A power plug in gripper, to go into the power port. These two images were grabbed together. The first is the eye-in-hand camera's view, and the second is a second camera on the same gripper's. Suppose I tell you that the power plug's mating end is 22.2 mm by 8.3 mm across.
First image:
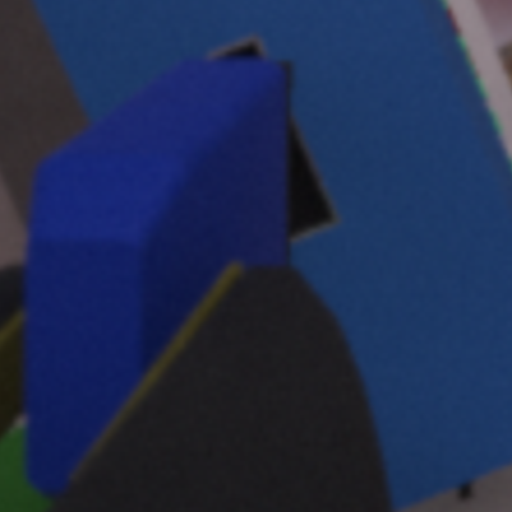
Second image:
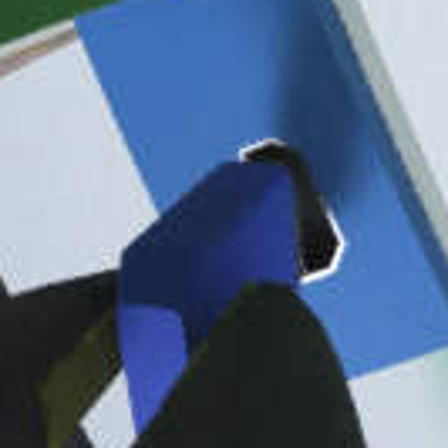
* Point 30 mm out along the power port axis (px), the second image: (244, 278)
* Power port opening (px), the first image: (259, 145)
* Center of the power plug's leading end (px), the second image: (276, 227)
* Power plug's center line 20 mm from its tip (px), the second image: (236, 279)
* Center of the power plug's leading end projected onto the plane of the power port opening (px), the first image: (271, 139)
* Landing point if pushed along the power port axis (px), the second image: (288, 212)
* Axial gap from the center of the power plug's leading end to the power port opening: 8 mm

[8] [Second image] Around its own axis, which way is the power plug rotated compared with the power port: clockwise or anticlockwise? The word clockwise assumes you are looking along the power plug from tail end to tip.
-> Clockwise

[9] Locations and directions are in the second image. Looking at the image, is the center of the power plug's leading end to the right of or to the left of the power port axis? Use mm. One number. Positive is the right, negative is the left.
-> -1

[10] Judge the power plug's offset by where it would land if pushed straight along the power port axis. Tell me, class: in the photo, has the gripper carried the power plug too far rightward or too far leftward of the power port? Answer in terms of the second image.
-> It has carried it too far leftward.

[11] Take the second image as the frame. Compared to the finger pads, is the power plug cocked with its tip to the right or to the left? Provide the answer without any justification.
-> Right
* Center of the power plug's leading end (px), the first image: (252, 161)
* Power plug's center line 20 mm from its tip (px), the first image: (199, 225)

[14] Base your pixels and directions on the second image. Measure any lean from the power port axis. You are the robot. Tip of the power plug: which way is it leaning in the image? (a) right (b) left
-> a

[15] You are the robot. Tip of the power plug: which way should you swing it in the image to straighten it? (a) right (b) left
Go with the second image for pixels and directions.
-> b

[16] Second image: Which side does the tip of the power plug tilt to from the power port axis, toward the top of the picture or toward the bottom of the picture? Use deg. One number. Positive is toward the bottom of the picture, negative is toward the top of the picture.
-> -1.4

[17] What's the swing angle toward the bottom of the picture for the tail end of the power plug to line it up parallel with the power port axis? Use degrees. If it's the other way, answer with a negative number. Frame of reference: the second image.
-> -1.4
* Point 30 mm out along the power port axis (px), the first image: (168, 247)
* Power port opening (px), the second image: (296, 208)

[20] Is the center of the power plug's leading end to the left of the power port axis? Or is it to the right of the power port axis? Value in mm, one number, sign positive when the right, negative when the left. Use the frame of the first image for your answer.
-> 1
